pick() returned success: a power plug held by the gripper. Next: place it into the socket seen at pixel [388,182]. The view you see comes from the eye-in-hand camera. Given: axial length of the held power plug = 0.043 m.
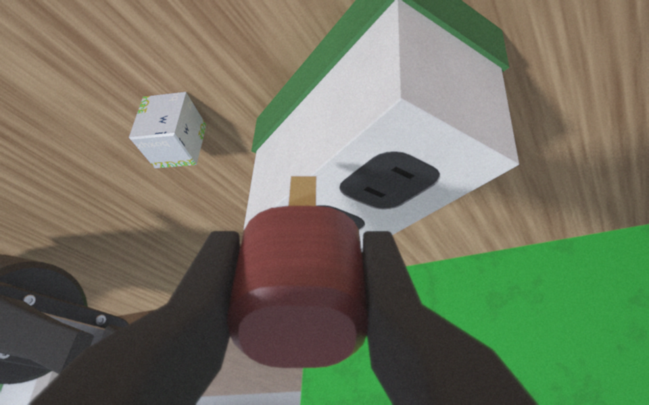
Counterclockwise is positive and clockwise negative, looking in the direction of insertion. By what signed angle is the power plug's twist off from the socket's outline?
+34°

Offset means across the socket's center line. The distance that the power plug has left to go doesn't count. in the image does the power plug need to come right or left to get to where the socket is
right

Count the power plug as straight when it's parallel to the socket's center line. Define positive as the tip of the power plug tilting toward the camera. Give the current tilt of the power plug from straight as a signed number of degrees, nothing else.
-20

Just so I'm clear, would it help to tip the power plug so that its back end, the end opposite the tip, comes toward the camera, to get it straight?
No

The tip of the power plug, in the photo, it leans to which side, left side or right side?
left

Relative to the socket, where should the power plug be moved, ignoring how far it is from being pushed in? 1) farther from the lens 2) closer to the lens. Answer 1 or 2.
1

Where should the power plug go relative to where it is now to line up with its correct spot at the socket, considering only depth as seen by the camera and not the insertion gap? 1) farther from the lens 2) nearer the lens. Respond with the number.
1
